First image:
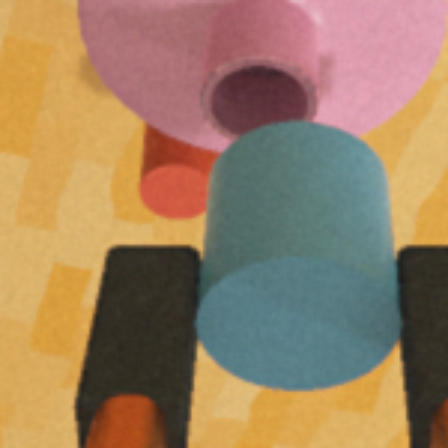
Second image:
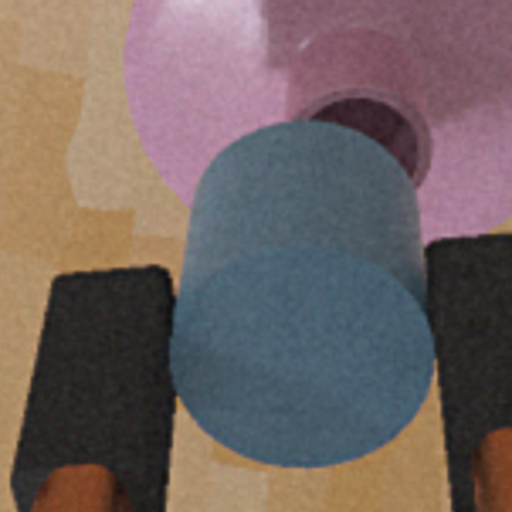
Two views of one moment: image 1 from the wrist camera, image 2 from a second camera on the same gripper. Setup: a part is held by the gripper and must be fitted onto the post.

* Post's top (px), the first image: (259, 103)
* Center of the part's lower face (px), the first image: (298, 187)
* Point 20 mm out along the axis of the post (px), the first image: (254, 218)
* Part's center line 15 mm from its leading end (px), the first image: (298, 285)
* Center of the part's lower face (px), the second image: (305, 220)
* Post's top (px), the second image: (357, 153)
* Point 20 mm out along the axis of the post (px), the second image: (361, 265)
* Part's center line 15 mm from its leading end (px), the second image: (302, 318)
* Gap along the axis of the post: 1.37 cm
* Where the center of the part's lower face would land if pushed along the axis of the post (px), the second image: (306, 146)
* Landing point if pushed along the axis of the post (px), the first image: (298, 111)
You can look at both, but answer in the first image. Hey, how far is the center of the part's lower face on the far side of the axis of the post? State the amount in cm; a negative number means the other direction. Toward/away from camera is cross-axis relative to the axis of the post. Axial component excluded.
+0.12
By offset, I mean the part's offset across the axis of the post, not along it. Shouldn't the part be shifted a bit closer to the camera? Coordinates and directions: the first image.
Yes
